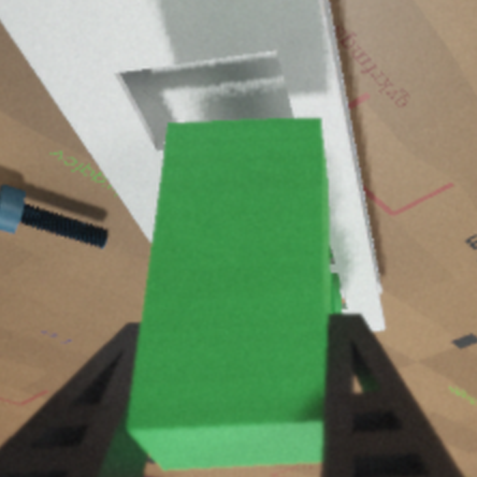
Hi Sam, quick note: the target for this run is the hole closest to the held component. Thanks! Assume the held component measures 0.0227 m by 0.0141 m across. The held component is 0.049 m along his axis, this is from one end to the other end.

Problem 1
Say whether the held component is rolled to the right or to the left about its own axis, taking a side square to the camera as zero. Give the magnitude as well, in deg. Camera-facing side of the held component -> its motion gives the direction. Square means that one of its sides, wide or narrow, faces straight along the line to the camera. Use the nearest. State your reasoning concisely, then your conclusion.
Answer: Across its tip, its midline runs from [180, 156] to [325, 150]
Square to the camera, that would run from [178, 145] to [325, 161]
So it's rolled about 12° to the left
Answer: Left, 12°
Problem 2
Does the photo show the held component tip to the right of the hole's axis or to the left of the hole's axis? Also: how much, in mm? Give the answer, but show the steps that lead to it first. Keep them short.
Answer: Tip at [253, 153], hole at [212, 104]
Gap along the axis ≈ 11.7 mm
Pushed straight in, it lands at [253, 100]
Its miss has a component of 41.3 px to the right
Scale that way ≈ 6.26 px/mm
Offset = 41.3 / 6.26 = 6.6 mm
Answer: Right, 6.6 mm
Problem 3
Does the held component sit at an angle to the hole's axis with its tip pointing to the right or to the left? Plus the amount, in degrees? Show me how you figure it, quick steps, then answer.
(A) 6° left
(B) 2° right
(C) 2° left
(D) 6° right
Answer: Tip at [253, 153]
30 mm back along its center line: [244, 316]
If it were straight, that would be at [252, 318]
The difference has a component of 8.0 px to the left
At about 7.44 px/mm, that's 8.0 / 7.44 = 1.1 mm
Its rear end leans asin(1.1 / 30) = 2° that way, so its tip points to the right
Answer: B
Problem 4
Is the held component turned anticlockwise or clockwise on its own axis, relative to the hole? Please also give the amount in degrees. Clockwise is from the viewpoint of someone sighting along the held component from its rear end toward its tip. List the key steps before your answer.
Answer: Across its tip, its midline runs from [180, 156] to [325, 150]
Matched to the hole, that would run from [182, 161] to [324, 146]
So it's rolled about 5° clockwise
Answer: Clockwise, 5°
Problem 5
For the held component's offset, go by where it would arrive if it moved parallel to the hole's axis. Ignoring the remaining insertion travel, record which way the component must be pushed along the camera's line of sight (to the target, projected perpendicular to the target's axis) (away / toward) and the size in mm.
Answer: Away, 1.9 mm
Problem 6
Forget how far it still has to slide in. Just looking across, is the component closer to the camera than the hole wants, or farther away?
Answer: closer
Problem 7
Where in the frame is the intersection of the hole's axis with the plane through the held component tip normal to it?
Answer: [209, 158]
